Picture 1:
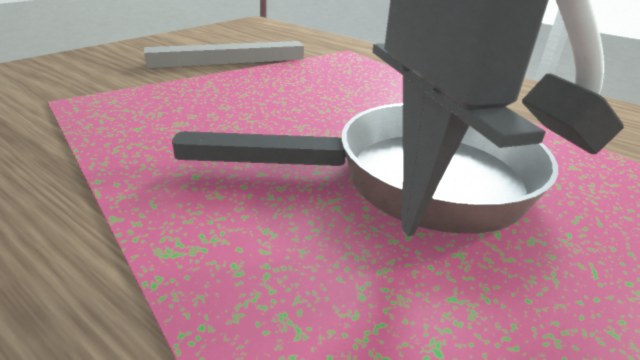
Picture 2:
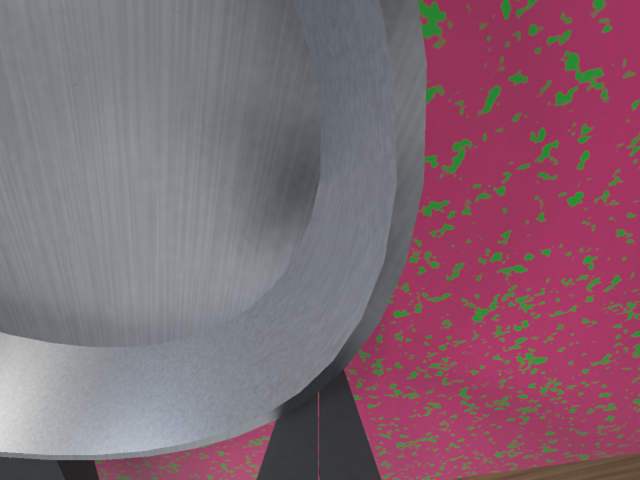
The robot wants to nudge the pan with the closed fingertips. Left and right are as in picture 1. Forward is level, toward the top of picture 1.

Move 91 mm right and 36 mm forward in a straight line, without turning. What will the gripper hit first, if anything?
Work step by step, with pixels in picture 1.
Path of the gripper's tip: [407, 232] to [522, 205]
Height above the table: 7 mm to 7 mm
After 1 mm, a finger hits the pan at [412, 192].
Answer: The pan
